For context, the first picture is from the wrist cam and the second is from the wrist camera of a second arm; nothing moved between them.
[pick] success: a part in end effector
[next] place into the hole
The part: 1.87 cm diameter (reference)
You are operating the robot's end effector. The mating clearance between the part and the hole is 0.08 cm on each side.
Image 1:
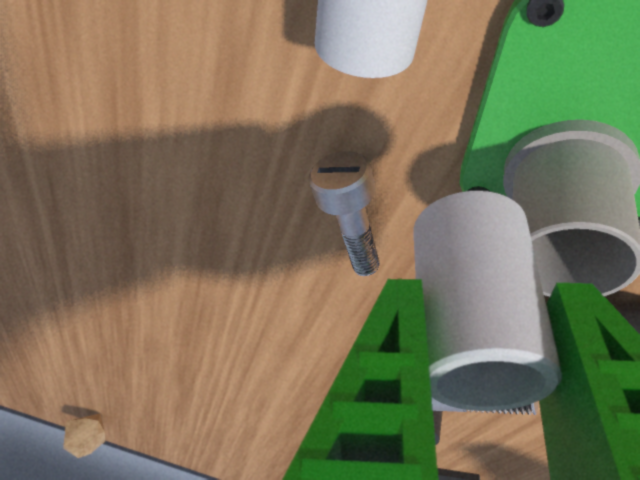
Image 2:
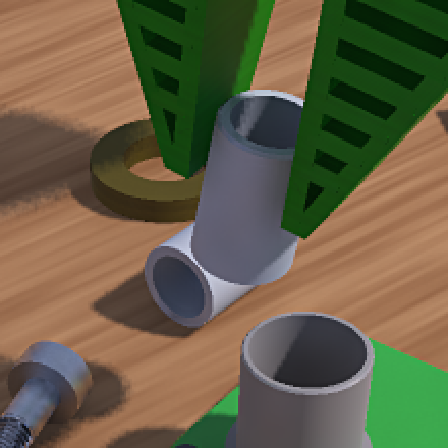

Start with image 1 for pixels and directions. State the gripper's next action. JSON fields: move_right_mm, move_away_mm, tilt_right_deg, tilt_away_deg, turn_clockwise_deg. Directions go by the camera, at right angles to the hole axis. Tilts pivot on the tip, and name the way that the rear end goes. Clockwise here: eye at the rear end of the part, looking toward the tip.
{"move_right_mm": 17.7, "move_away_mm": 16.1, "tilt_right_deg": -10, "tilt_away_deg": -3, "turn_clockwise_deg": 0}

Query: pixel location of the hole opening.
[574, 265]

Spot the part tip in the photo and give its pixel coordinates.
[468, 229]

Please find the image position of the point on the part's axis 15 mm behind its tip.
[479, 304]

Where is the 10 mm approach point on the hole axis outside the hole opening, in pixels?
[577, 309]

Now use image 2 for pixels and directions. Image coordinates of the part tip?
[241, 250]

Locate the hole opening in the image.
[307, 350]

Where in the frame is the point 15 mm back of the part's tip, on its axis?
[257, 184]

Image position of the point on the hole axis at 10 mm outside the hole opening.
[311, 303]

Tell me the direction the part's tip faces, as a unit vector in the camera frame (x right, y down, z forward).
[-0.07, 0.63, 0.77]

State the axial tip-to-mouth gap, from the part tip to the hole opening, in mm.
5.9

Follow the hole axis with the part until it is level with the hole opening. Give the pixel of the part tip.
[240, 276]

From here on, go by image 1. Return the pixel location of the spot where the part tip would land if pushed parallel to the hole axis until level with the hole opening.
[471, 204]
